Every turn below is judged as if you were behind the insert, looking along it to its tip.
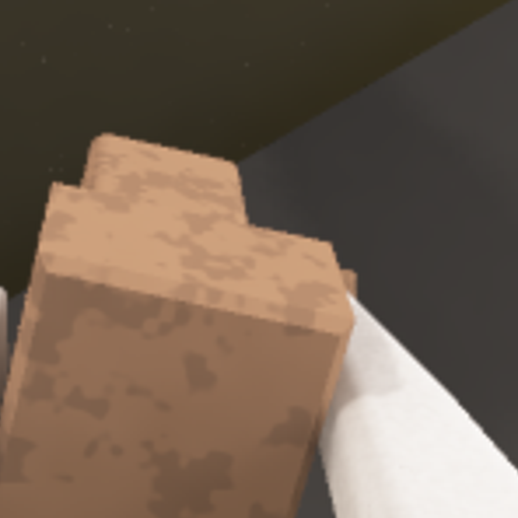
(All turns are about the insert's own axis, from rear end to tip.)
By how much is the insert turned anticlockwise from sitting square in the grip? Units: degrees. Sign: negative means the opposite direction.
-13.3
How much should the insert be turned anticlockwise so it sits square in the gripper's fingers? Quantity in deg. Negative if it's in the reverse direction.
13.3
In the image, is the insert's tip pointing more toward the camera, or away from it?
Away
